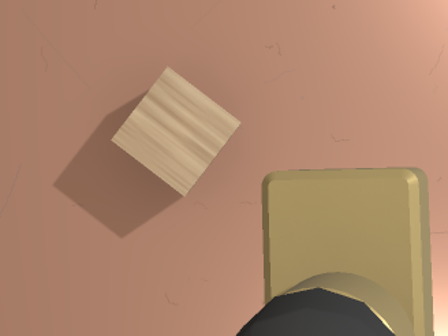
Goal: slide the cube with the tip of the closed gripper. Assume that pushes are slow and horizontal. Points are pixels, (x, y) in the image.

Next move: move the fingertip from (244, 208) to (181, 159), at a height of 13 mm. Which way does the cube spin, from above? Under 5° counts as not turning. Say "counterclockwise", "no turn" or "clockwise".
clockwise
